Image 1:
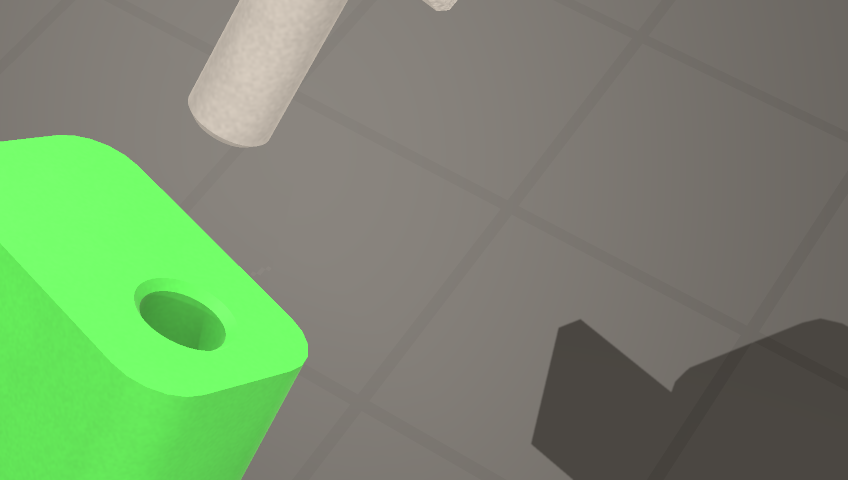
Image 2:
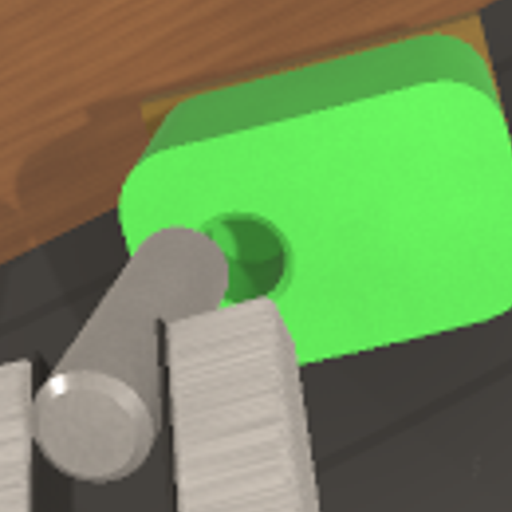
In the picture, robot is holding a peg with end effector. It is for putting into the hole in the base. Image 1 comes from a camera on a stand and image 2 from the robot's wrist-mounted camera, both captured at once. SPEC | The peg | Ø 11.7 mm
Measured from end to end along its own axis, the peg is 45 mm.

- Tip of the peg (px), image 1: (225, 124)
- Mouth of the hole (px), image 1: (186, 313)
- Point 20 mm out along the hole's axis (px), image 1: (241, 203)
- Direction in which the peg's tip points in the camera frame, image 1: [-0.47, 0.74, 0.48]
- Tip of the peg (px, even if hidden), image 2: (182, 269)
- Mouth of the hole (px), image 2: (238, 263)
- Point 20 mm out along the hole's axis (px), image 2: (223, 312)
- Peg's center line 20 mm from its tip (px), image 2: (146, 331)
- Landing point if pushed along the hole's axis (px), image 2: (216, 189)
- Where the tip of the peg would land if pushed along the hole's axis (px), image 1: (127, 328)
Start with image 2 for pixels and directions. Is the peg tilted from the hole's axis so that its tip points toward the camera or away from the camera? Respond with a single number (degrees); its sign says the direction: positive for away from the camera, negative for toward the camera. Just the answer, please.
-2
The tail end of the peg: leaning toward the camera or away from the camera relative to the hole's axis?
Away
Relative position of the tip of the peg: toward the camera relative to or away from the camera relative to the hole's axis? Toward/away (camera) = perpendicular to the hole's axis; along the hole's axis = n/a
Toward
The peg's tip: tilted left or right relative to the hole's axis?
Right
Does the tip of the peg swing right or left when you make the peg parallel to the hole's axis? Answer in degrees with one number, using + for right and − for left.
-3
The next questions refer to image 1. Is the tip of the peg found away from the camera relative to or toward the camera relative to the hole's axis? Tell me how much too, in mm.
9.7 mm toward
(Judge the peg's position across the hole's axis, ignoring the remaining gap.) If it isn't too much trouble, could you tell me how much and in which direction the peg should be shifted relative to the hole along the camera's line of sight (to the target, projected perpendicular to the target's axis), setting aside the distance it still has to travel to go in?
9.7 mm away from the camera
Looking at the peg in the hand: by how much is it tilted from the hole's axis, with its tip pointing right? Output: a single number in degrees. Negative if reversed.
-3
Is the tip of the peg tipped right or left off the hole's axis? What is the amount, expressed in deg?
3° left
